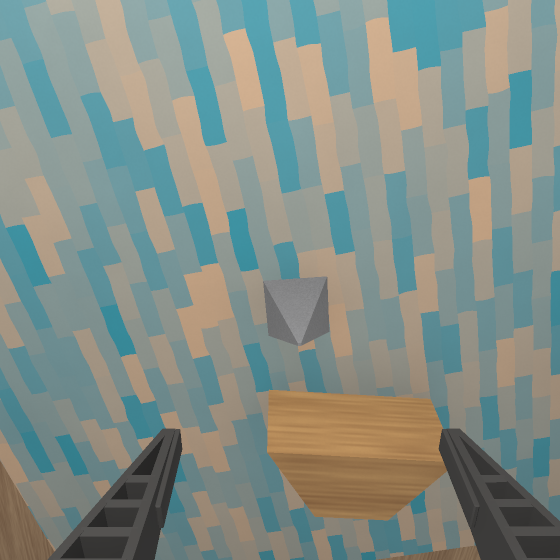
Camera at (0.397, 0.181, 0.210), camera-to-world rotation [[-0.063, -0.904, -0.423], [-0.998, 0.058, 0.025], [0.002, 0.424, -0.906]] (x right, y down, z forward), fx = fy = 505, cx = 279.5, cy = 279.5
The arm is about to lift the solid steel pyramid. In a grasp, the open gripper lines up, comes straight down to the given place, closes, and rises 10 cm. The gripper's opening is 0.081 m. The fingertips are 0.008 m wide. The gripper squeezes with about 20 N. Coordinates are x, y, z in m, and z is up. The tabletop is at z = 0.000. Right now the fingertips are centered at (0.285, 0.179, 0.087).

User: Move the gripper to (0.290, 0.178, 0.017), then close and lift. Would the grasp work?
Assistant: Yes

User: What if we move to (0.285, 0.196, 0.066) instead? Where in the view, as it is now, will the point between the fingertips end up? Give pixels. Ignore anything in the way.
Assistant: (258, 398)

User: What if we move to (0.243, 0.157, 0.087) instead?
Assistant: (376, 528)
